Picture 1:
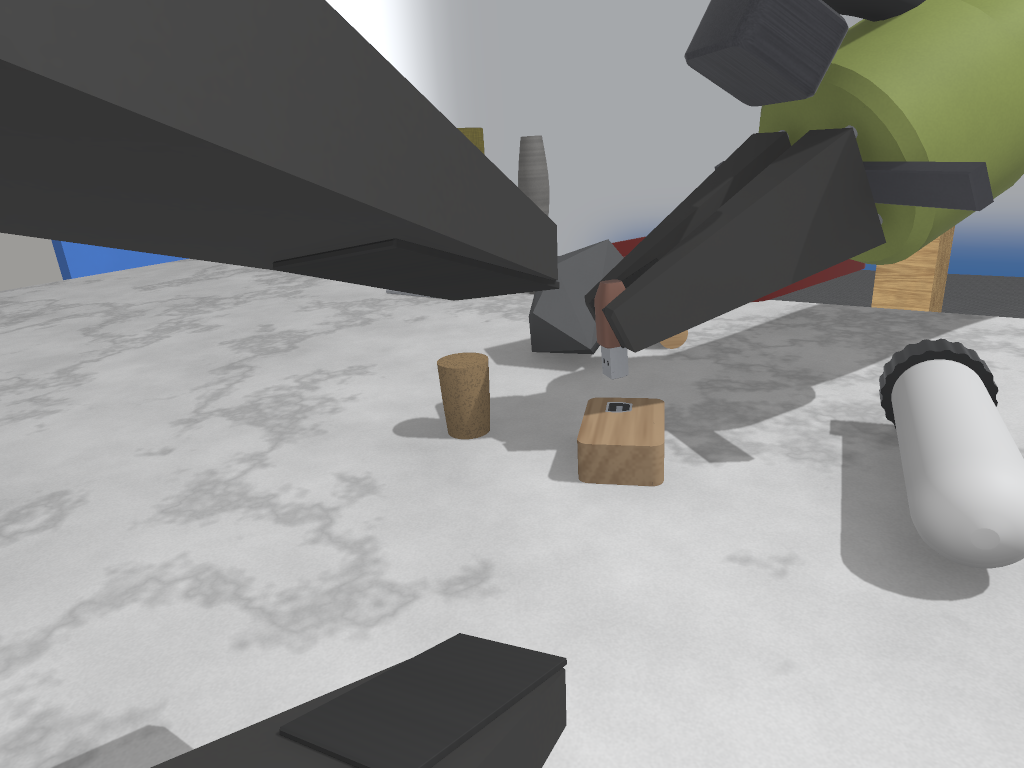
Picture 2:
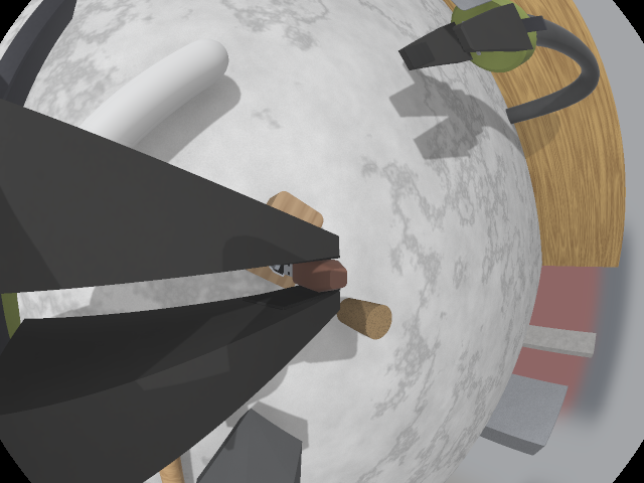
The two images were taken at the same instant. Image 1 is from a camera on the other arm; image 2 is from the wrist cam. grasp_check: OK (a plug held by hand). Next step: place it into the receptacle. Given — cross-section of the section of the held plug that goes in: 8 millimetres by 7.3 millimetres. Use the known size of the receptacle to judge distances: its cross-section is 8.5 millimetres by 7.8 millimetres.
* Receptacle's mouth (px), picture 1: (619, 407)
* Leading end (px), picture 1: (616, 375)
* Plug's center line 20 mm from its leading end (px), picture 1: (613, 321)
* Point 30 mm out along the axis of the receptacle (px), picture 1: (618, 328)
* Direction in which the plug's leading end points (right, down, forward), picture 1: [0.10, 0.94, 0.33]
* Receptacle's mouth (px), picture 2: (279, 263)
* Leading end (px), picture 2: (291, 267)
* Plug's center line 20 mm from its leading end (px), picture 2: (314, 272)
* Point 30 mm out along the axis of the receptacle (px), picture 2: (307, 269)
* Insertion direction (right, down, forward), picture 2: [-0.50, 0.01, 0.86]
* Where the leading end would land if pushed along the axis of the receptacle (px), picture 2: (281, 264)
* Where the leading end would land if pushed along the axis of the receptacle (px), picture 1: (616, 406)
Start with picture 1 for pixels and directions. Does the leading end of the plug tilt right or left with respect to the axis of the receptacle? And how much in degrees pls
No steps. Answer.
2° right
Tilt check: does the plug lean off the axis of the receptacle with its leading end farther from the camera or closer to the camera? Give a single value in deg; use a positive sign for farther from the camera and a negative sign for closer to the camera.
0
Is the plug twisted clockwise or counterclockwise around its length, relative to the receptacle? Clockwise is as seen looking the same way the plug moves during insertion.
Counterclockwise
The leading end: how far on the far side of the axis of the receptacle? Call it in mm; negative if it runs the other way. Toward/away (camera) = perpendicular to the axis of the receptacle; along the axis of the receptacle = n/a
0.3
